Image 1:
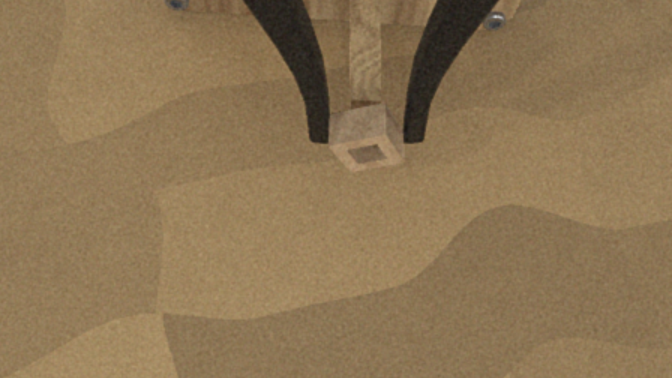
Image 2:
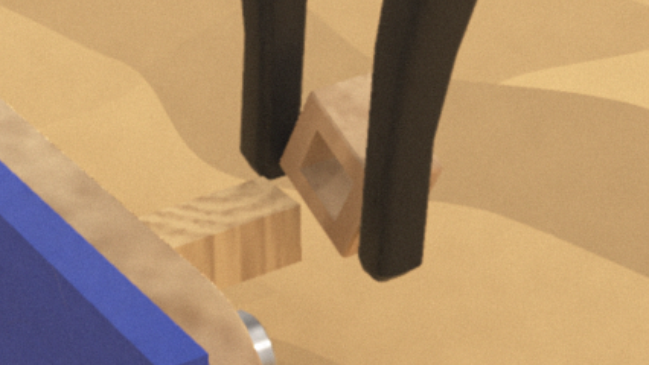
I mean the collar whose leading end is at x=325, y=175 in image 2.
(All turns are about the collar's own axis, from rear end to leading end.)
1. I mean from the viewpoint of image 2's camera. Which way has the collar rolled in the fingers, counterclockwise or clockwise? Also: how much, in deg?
21.5 deg clockwise
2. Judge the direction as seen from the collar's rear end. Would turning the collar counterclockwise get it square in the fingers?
no
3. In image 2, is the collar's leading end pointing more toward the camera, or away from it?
toward
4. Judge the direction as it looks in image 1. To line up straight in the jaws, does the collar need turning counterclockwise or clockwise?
clockwise
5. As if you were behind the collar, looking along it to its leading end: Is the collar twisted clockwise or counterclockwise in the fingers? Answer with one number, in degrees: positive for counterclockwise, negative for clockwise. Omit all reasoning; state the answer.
21.5
